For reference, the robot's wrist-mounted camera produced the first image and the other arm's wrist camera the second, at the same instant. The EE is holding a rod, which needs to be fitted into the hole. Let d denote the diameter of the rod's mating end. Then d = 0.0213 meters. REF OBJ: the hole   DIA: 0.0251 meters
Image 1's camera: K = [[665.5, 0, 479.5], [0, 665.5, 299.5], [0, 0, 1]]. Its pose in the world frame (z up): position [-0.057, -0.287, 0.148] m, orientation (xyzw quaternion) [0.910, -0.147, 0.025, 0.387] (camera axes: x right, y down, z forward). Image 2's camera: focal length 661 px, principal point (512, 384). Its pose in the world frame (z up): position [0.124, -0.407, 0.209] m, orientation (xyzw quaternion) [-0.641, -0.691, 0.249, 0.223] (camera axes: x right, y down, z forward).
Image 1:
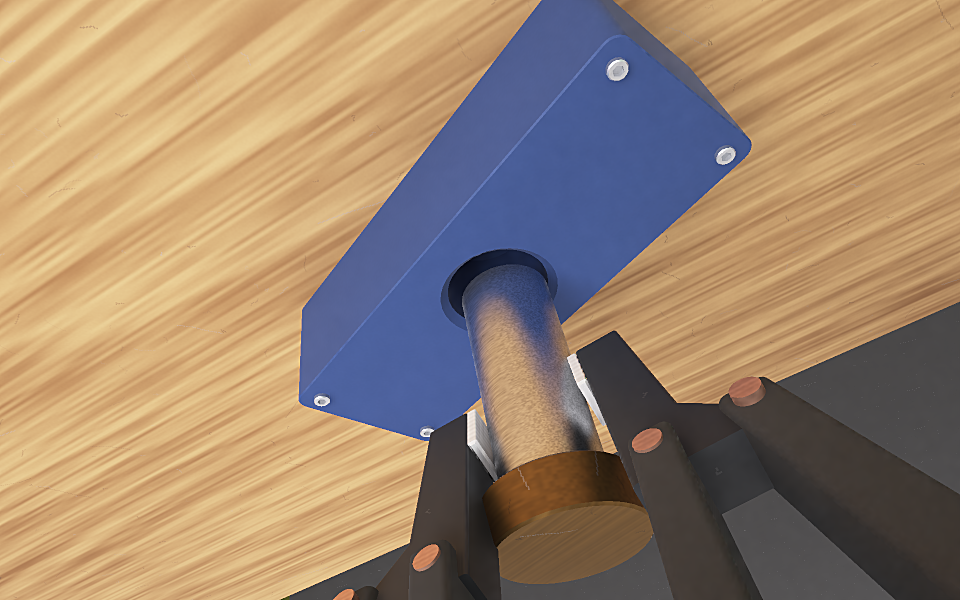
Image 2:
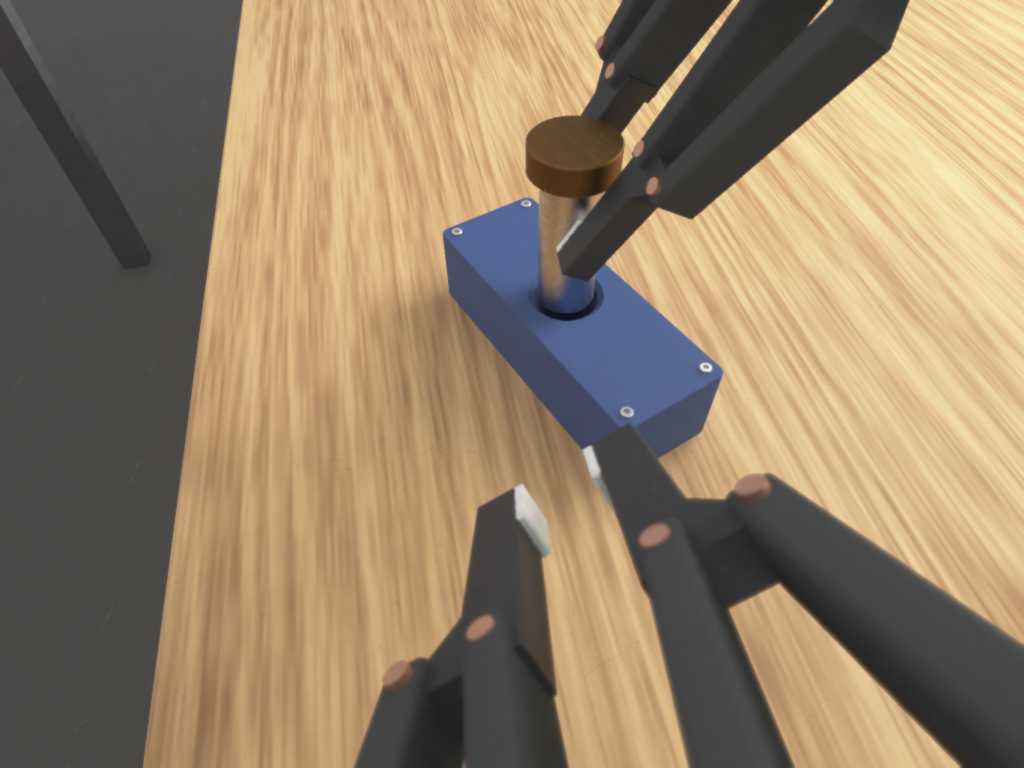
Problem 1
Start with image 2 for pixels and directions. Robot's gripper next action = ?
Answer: It's lined up and straight, so slide it straight in.
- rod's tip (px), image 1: (505, 297)
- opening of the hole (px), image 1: (499, 293)
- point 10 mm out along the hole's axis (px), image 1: (507, 323)
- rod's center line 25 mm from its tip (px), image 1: (526, 377)
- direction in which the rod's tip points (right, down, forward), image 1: [-0.16, -0.70, 0.70]
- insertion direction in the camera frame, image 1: [-0.16, -0.70, 0.70]
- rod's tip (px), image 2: (564, 293)
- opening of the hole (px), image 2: (565, 293)
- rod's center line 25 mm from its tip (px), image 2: (568, 241)
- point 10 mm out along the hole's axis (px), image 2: (567, 274)
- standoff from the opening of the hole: 1.2 mm
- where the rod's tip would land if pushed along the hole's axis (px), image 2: (564, 295)
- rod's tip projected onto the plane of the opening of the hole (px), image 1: (504, 293)
